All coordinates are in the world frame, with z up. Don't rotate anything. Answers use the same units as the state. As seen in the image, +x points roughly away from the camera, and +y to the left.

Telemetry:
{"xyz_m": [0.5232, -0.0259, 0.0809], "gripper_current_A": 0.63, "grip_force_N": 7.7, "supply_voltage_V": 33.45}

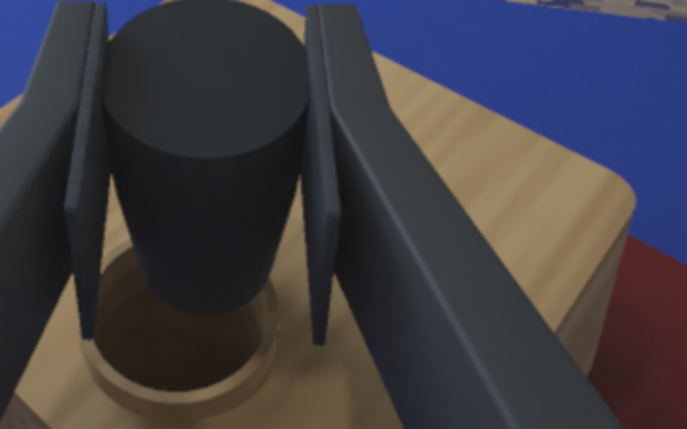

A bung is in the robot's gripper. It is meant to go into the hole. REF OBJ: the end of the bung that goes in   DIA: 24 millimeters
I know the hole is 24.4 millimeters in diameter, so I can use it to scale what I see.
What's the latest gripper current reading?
0.63 A
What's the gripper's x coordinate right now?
0.5232
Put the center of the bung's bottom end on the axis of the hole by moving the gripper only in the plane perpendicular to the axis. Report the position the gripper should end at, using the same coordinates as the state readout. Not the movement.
[0.5169, -0.0222, 0.0809]
